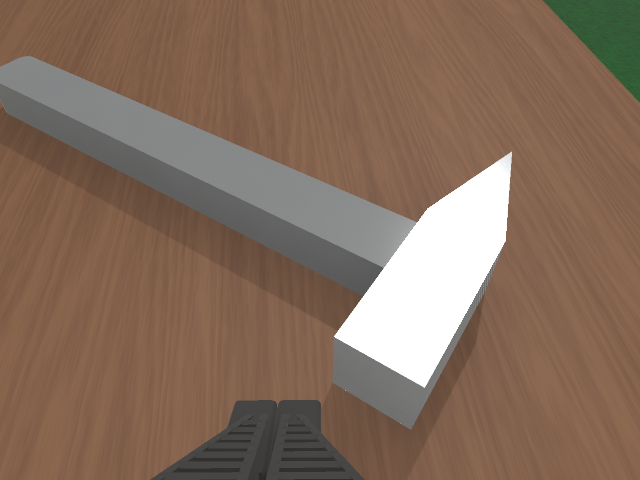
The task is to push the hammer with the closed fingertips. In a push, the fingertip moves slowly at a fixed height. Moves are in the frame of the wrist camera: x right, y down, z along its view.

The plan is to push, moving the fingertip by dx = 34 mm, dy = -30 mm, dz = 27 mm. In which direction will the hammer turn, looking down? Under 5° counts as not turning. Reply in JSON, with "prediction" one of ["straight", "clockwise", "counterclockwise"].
{"prediction": "counterclockwise"}

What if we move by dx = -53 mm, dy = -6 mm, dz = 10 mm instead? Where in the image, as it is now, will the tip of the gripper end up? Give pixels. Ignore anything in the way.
(70, 376)

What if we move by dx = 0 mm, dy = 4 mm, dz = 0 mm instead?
(278, 432)

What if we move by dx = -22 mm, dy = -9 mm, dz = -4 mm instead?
(175, 380)

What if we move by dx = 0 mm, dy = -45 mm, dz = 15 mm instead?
(283, 220)

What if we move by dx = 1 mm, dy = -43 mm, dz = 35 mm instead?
(289, 231)

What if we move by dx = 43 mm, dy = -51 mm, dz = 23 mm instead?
(442, 201)
